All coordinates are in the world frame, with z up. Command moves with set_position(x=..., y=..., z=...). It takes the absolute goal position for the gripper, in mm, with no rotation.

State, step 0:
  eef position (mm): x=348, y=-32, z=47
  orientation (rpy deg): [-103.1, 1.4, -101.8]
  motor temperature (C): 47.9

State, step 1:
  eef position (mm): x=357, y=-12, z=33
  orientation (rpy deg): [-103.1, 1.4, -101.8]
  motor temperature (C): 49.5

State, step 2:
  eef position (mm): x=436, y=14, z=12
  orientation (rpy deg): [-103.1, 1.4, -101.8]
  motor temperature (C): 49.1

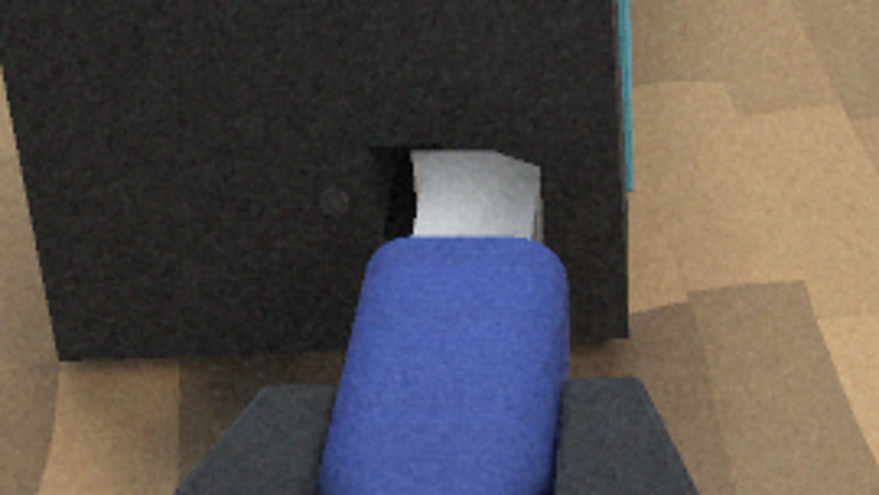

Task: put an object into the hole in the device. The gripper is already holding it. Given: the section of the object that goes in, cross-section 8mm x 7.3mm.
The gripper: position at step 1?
x=357, y=-12, z=33
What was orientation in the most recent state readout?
[-103.1, 1.4, -101.8]
